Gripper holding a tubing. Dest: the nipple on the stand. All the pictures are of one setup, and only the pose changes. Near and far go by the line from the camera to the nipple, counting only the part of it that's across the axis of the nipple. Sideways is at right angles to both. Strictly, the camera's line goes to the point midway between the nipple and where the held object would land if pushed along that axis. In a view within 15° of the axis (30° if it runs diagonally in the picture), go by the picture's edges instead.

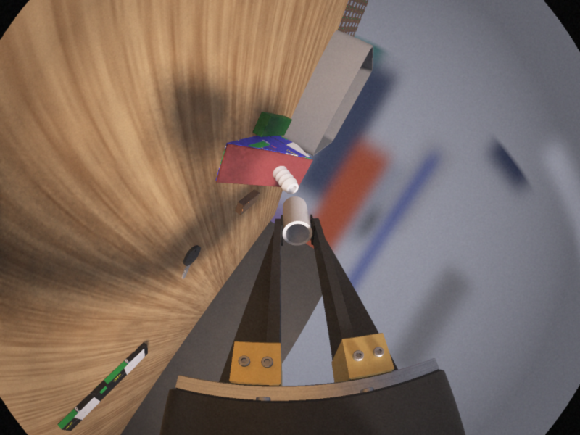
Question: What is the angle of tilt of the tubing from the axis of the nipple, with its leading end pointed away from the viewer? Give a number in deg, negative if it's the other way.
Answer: 29

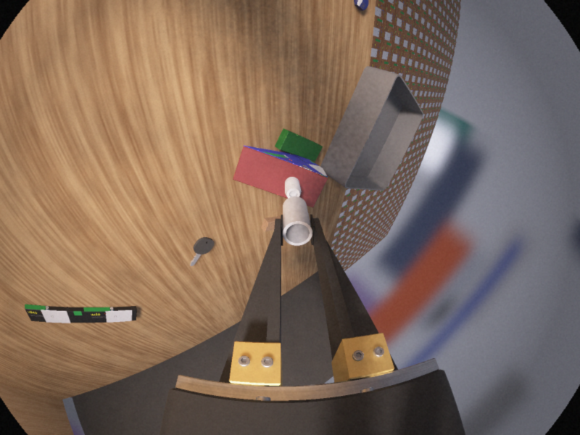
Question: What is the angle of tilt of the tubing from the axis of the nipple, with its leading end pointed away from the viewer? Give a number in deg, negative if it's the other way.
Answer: 0

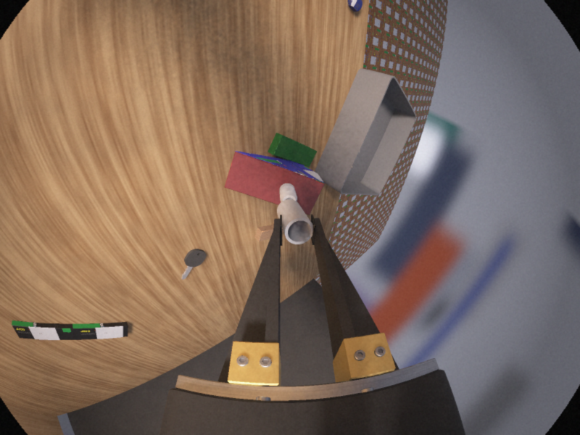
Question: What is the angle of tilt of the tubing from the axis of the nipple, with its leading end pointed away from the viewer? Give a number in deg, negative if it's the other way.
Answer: 3

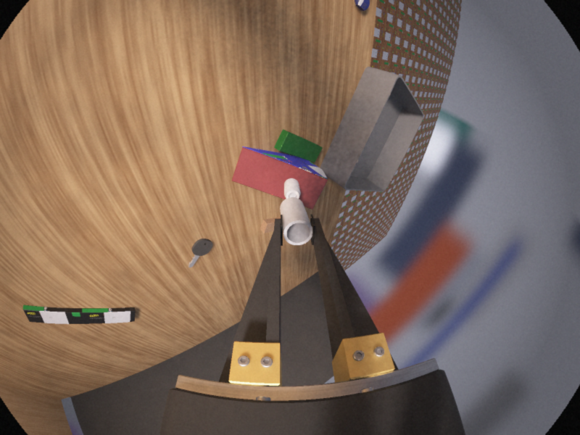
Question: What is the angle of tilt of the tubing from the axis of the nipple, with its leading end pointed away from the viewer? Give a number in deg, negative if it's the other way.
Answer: 2

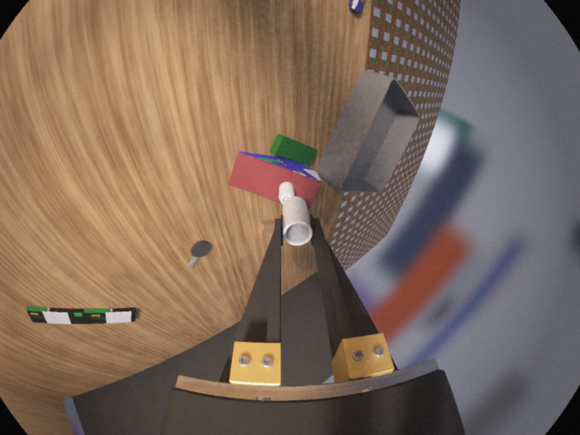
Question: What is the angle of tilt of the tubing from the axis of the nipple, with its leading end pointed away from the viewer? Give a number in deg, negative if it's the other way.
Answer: 0

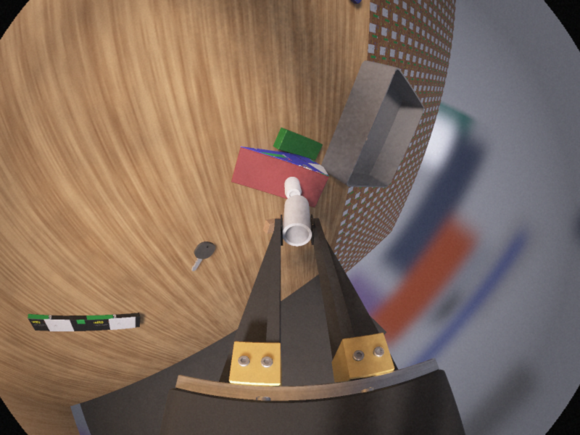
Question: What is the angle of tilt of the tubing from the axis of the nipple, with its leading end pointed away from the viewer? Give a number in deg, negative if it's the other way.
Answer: -4

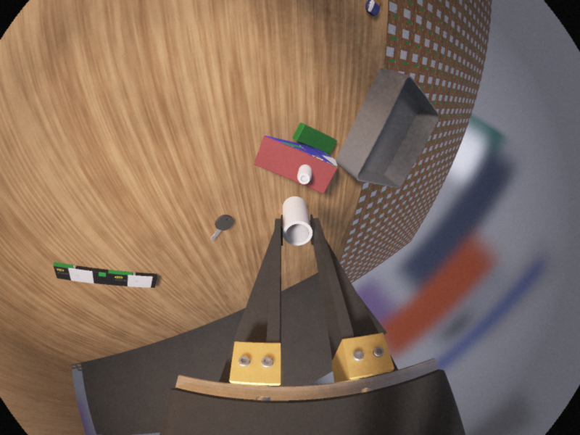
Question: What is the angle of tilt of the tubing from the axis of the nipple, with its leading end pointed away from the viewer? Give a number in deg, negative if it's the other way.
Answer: 2

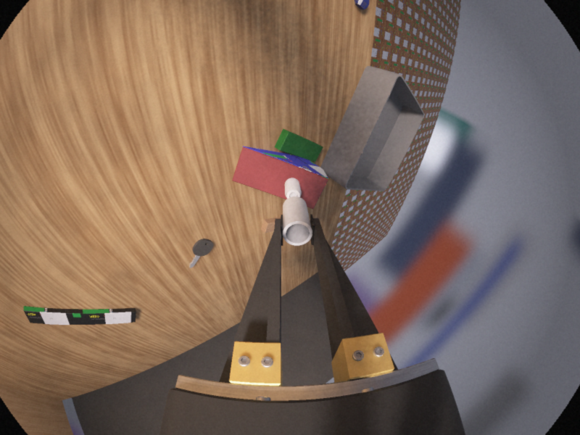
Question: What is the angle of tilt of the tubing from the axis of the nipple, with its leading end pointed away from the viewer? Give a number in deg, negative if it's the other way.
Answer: 0
